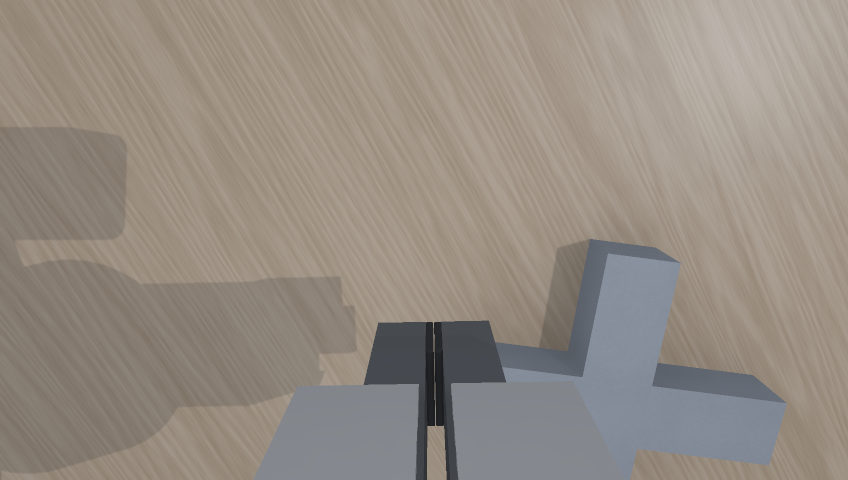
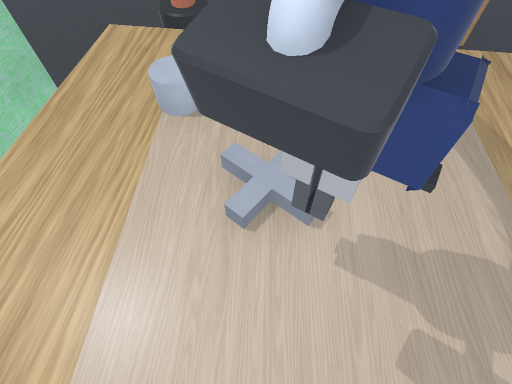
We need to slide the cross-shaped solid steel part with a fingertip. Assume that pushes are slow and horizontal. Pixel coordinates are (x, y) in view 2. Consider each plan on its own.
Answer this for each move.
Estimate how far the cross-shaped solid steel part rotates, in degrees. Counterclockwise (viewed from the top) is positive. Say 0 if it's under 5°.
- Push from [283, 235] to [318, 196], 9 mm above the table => 32
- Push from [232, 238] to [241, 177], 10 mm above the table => -29
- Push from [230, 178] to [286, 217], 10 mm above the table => 44
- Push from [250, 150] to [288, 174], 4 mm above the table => -22
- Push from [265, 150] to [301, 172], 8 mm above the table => -36
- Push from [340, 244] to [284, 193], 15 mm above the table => 0
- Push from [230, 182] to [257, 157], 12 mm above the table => -30
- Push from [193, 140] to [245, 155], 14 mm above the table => -7
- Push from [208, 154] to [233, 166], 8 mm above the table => 0
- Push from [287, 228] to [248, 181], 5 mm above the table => -26
